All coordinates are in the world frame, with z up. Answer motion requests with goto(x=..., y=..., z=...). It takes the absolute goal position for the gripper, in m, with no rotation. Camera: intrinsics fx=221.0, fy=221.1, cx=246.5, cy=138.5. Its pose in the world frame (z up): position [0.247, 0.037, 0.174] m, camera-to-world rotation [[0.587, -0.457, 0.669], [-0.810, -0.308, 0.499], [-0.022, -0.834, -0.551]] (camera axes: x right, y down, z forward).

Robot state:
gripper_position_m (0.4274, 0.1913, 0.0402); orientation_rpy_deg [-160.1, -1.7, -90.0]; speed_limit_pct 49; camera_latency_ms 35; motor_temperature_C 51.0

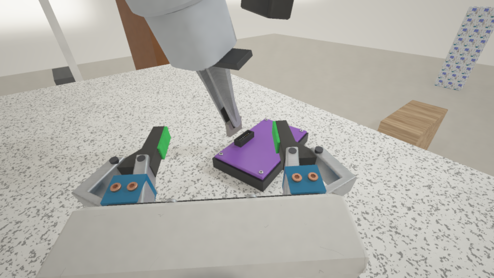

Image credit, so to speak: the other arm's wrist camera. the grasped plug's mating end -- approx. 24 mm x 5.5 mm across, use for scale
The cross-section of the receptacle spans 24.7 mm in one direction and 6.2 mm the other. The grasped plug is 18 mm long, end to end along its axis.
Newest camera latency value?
35 ms
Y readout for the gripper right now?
0.1913 m
